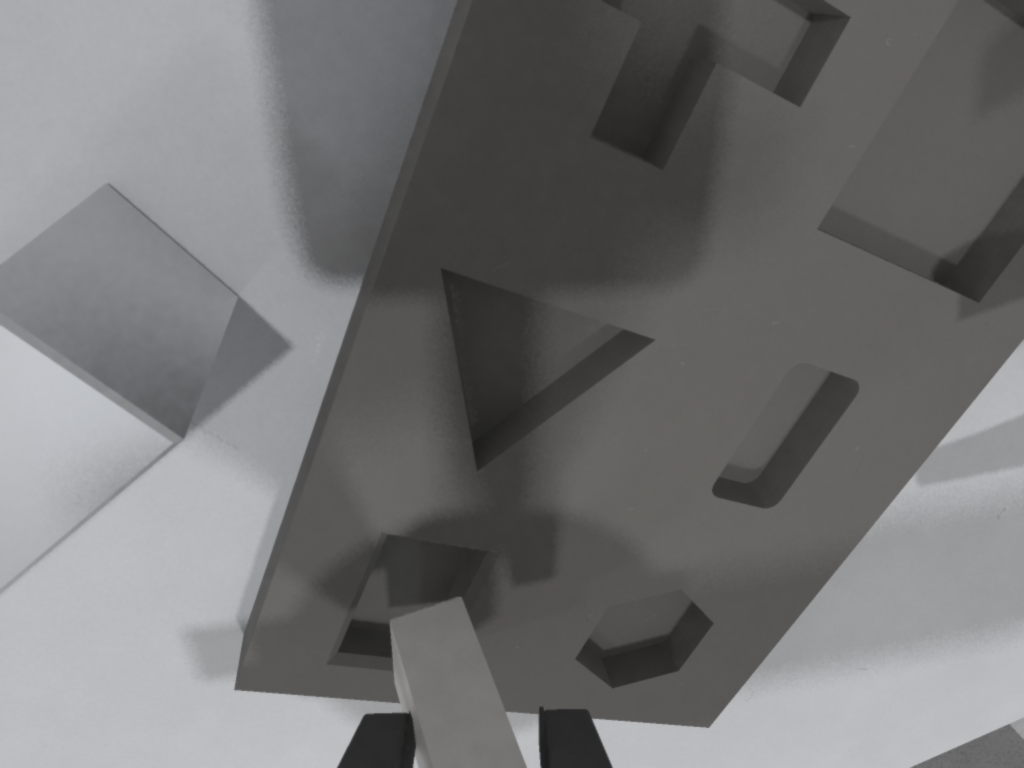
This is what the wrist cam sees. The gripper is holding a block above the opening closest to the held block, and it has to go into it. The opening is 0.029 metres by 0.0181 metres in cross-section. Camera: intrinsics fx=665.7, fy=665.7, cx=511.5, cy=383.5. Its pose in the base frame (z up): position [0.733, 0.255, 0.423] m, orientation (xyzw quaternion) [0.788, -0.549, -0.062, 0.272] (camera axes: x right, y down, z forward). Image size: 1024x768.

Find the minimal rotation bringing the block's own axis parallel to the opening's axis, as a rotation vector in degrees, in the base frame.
[-15, 7, 0]

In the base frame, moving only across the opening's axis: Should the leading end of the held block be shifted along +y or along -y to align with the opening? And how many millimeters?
+y, 2.0 mm

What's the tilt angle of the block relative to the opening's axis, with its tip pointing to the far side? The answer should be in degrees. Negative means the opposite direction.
-13

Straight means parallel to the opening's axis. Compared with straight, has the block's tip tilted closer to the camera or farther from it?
Closer to the camera.

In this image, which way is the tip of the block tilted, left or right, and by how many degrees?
Left, 11 degrees

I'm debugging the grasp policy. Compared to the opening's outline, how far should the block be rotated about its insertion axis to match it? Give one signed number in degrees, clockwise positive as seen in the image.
22°

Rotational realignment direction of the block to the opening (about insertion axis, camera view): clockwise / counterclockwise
clockwise

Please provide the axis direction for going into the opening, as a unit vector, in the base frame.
[0.00, 0.00, -1.00]

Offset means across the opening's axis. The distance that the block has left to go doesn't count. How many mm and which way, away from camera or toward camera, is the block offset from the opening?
0.9 mm away from the camera.

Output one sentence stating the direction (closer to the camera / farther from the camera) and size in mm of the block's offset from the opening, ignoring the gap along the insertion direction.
The block is 0.9 mm farther from the camera.

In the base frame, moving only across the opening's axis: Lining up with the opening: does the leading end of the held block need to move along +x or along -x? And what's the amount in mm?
+x, 0.1 mm

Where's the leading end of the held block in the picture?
(425, 639)

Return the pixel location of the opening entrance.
(411, 609)

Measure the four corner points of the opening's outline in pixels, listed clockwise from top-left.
(388, 540), (489, 558), (431, 669), (337, 659)

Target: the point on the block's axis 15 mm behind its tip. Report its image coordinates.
(454, 726)

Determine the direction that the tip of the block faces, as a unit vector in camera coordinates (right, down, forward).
[-0.38, -0.65, 0.66]

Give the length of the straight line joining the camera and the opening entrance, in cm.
12.5 cm

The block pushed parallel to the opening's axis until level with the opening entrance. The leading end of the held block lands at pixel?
(422, 611)

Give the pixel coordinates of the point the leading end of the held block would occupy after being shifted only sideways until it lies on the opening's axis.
(414, 638)

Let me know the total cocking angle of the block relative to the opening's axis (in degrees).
17 degrees
